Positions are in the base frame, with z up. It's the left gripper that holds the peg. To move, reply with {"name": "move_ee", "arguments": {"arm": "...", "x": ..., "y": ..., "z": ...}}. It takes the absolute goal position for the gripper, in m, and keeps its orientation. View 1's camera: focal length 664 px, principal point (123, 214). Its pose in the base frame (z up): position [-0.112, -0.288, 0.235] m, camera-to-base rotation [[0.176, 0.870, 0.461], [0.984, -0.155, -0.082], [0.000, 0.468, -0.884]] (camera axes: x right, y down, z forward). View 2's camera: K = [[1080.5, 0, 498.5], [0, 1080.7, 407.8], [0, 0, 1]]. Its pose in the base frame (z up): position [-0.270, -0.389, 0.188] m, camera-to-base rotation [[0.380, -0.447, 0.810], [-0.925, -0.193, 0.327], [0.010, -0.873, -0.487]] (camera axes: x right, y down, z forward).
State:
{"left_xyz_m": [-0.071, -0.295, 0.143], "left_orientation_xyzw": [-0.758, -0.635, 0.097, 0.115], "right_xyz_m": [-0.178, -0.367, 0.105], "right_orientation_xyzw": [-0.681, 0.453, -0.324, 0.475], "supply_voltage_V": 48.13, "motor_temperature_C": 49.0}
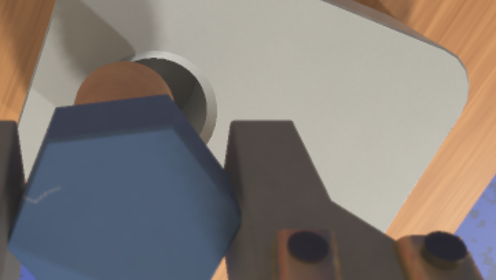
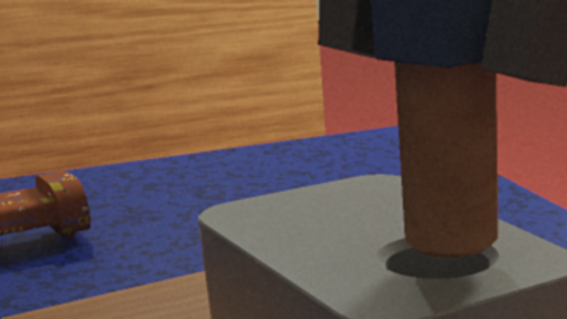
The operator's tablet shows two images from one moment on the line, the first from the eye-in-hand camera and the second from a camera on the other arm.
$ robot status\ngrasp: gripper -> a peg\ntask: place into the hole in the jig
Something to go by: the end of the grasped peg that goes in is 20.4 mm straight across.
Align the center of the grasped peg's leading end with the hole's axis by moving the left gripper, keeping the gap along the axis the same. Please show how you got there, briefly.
Now at [-0.071, -0.295, 0.143]
Move by [0.004, 0.005, 0.000]
x: -0.071 + 0.004 = -0.067
y: -0.295 + 0.005 = -0.290
z: 0.143 + 0.000 = 0.143
=> {"name": "move_ee", "arguments": {"arm": "left", "x": -0.067, "y": -0.290, "z": 0.143}}
